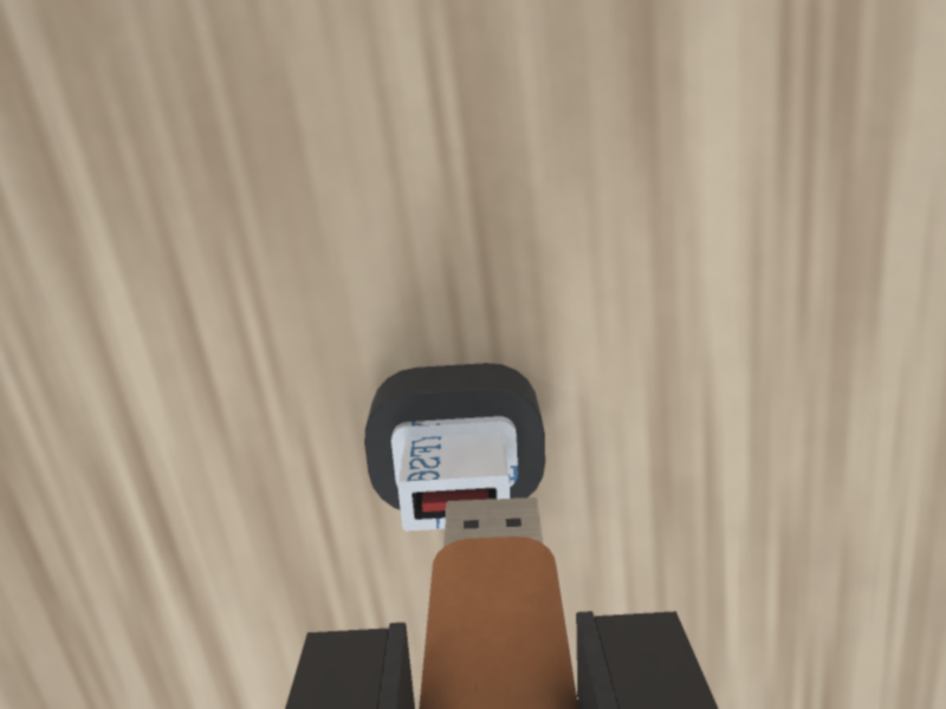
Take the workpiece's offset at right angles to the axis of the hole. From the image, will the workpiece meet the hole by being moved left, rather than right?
Yes
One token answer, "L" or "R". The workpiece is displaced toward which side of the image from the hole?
R
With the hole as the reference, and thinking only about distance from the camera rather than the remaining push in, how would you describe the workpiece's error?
Closer to the camera than the target
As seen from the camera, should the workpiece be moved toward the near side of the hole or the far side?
far
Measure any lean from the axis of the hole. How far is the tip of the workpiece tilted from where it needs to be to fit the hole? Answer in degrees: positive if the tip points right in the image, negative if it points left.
+2°
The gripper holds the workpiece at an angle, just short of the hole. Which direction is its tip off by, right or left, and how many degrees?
Right, 2 degrees
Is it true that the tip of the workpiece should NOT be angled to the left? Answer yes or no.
no
